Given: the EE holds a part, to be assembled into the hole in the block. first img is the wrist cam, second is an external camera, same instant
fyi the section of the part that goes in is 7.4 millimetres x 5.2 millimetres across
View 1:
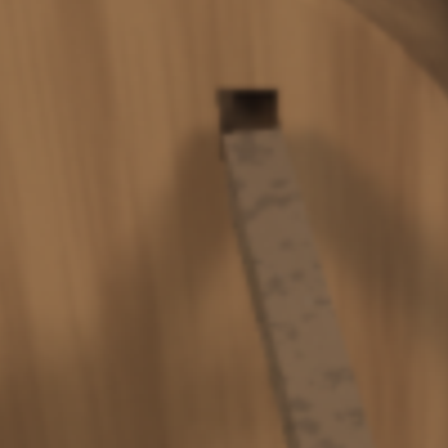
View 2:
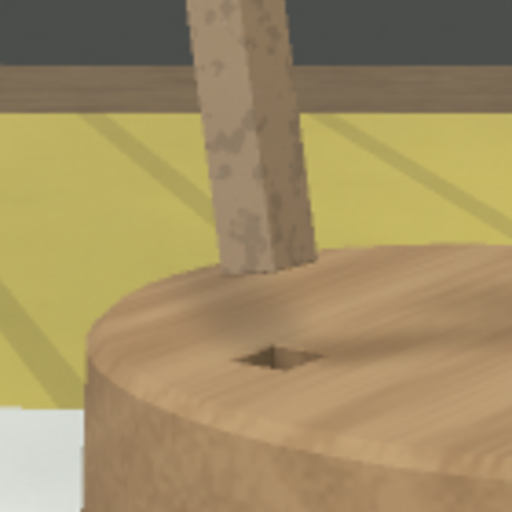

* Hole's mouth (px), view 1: (249, 126)
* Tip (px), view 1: (254, 165)
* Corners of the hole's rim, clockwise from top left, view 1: (216, 89), (277, 89), (281, 162), (222, 162)
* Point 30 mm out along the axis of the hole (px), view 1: (221, 316)
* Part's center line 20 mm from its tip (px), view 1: (289, 298)
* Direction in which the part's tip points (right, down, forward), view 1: [-0.20, -0.67, 0.71]
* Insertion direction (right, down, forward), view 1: [0.01, -0.66, 0.75]
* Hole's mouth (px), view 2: (280, 356)
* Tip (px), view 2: (270, 269)
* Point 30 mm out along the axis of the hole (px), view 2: (294, 10)
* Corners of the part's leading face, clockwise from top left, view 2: (222, 277), (266, 266), (318, 261), (274, 272)
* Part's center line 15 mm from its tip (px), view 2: (247, 95)
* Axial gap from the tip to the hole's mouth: 7.6 mm
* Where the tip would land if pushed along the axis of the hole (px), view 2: (267, 356)
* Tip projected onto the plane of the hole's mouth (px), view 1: (260, 122)
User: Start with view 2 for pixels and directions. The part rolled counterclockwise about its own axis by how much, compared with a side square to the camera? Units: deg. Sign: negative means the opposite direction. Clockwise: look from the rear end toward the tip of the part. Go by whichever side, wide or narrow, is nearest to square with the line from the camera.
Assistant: -31
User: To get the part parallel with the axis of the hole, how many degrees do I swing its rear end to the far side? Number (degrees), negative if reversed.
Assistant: -8
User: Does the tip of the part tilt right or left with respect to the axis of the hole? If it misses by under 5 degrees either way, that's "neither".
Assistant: Right
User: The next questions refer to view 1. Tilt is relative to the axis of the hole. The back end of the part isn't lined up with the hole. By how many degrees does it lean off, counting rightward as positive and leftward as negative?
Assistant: +12°
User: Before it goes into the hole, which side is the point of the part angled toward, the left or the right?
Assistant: It's angled toward the left.
